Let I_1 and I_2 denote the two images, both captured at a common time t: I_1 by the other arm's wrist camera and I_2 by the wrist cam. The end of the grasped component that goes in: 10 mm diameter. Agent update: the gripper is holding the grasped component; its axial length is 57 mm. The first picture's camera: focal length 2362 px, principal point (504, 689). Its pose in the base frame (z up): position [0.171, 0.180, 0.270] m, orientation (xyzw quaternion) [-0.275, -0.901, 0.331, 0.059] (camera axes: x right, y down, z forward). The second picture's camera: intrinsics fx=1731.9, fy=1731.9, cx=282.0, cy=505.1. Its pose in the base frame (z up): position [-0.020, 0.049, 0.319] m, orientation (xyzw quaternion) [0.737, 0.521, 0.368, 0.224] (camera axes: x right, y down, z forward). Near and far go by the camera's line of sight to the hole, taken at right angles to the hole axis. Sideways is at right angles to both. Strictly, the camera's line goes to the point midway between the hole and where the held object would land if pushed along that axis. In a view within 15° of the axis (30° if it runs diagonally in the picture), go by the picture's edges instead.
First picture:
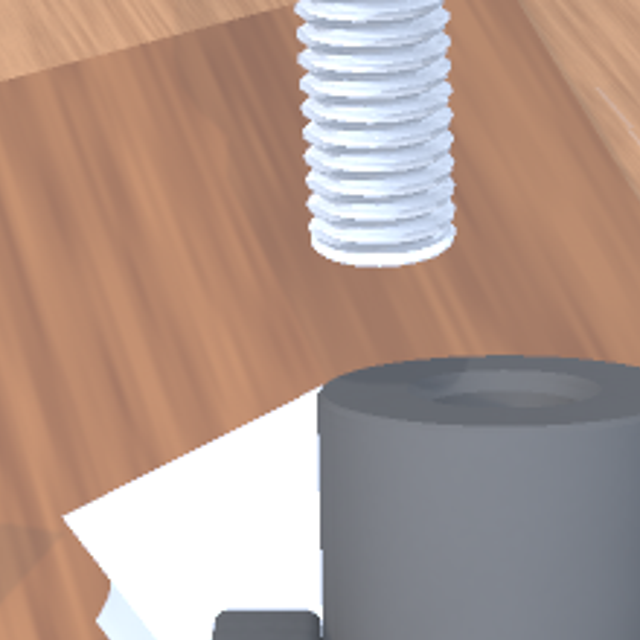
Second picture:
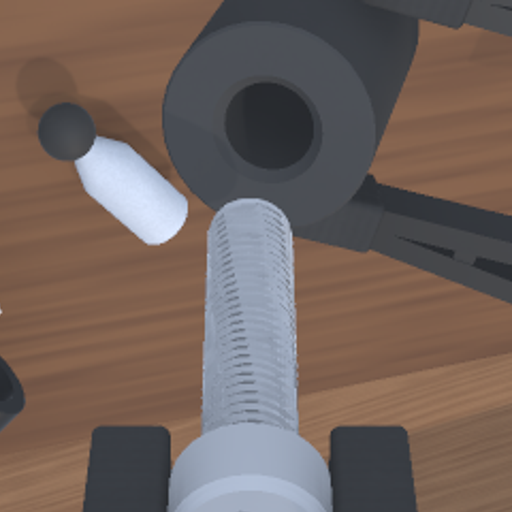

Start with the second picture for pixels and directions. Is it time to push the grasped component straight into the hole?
No. Tilt the grasped component's back end 13 degrees to the left, pivoting on its tip. Move the grasped component 3.9 mm to the left and 7.7 mm toward the viewer. Then slide it straight in.
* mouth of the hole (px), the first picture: (504, 388)
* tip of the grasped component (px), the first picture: (383, 242)
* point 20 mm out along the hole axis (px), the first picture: (504, 93)
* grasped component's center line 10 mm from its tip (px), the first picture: (376, 95)
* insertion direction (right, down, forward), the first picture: [0.00, 0.95, 0.32]
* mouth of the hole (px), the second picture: (266, 130)
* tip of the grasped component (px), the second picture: (250, 233)
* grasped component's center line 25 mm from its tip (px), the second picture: (250, 351)
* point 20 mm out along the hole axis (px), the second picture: (230, 196)
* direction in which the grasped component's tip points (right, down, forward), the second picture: [-0.01, -0.63, 0.78]
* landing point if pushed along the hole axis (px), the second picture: (268, 197)
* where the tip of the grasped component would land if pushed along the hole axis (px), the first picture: (385, 396)
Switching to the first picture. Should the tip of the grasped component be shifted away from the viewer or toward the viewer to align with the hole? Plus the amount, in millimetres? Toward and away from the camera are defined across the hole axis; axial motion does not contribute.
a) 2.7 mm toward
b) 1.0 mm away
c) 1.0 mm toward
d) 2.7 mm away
d
